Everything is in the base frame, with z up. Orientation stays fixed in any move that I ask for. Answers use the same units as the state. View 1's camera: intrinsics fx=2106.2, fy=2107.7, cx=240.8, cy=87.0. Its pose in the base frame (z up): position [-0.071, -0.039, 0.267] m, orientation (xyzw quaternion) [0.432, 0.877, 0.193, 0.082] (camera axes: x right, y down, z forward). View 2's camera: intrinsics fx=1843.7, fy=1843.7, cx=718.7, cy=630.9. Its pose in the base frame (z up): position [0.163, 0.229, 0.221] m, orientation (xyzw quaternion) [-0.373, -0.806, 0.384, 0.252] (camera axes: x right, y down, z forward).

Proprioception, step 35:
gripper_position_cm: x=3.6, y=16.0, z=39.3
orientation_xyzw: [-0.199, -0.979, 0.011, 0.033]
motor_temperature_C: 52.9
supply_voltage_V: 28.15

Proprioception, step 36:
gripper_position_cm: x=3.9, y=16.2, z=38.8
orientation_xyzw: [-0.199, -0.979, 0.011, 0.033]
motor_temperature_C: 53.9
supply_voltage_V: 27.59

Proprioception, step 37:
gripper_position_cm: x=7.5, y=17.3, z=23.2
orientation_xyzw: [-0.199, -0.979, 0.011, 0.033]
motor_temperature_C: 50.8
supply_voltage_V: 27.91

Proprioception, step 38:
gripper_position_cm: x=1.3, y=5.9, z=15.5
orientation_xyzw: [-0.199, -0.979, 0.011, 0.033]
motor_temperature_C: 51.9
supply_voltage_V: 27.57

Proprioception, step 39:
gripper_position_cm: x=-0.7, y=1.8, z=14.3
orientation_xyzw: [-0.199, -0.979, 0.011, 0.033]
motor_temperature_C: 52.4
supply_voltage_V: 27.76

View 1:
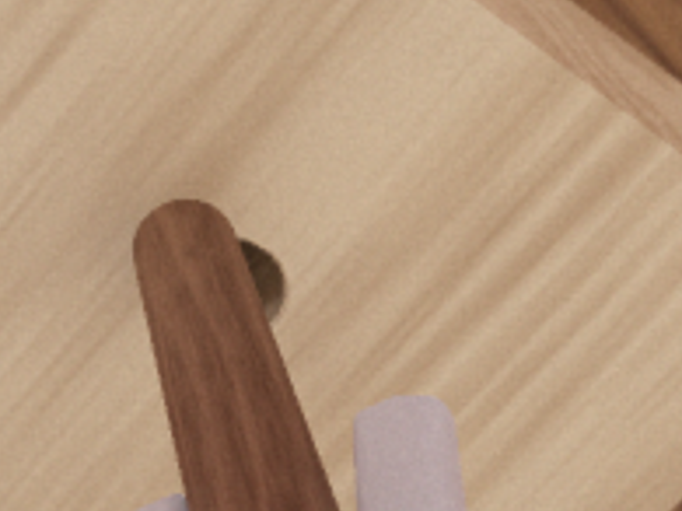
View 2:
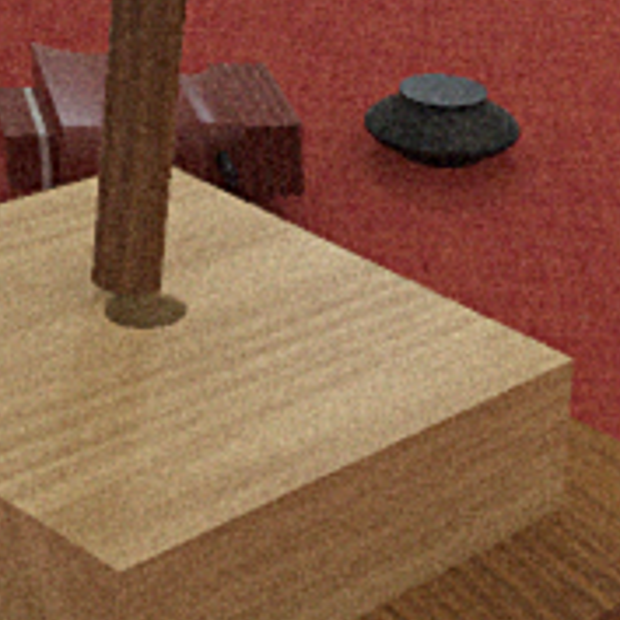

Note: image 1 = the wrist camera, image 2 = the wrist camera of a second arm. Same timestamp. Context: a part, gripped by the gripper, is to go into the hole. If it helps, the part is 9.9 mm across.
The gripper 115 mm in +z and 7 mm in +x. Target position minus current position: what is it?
x=0.7, y=0.0, z=11.5
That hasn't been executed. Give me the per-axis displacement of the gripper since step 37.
x=-8.2, y=-15.5, z=-8.9
